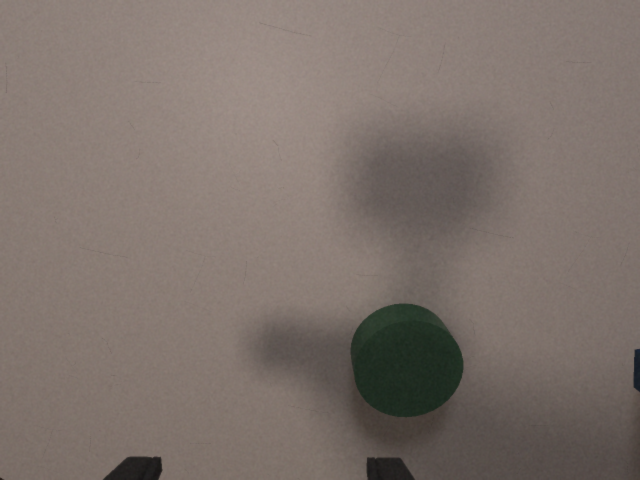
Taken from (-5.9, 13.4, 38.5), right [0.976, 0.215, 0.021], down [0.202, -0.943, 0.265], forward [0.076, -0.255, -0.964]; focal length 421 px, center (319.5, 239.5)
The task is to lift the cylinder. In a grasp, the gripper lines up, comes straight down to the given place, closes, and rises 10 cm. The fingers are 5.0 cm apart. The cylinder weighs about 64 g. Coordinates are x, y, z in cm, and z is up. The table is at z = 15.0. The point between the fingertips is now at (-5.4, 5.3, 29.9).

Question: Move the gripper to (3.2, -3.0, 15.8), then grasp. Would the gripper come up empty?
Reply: Yes.

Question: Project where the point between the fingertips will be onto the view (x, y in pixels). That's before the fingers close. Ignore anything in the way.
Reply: (397, 417)

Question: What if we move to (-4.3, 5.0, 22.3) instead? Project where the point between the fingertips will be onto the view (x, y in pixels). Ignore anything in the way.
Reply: (308, 332)

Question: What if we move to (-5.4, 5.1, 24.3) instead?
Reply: (280, 348)

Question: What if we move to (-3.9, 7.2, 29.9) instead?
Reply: (342, 405)

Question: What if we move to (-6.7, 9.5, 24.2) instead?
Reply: (266, 229)

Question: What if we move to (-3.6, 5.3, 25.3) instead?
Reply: (326, 368)
